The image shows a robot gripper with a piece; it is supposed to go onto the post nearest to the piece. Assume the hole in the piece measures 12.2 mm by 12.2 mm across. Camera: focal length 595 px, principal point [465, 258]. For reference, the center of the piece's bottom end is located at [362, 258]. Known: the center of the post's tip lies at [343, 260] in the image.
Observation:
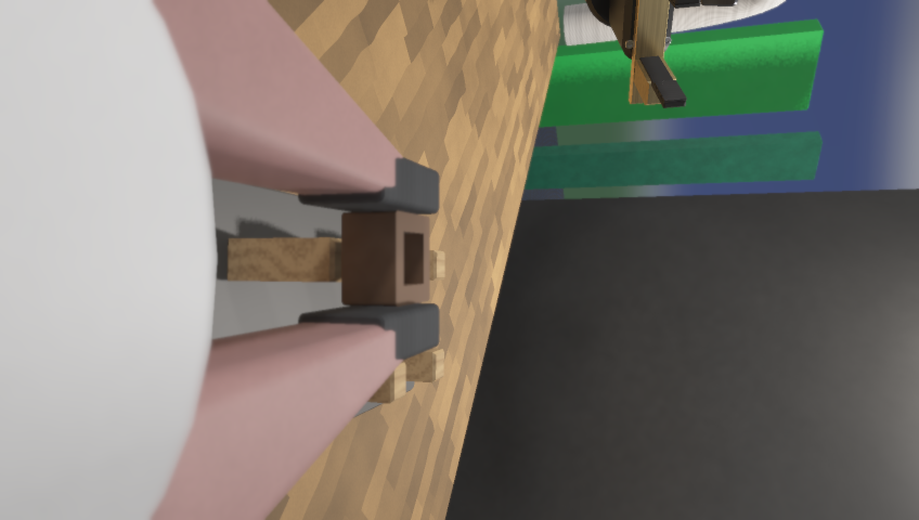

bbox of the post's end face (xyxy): [334, 241, 352, 278]
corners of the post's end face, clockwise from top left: [335, 241], [352, 243], [352, 278], [334, 278]
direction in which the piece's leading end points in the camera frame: [-0.96, 0.00, 0.29]
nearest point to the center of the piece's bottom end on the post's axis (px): [368, 260]
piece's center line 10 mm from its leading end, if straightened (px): [401, 258]
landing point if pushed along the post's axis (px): [336, 258]

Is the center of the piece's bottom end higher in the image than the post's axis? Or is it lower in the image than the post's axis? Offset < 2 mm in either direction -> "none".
none

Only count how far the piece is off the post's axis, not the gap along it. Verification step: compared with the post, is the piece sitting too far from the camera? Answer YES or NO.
NO

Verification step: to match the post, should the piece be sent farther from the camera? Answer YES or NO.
YES

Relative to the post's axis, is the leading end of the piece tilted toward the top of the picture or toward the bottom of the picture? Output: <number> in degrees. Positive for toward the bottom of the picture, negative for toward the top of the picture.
0

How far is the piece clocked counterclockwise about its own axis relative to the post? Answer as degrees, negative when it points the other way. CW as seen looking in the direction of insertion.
2

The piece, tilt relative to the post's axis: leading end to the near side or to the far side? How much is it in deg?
0 degrees

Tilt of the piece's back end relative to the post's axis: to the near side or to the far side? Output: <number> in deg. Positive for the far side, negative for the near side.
0
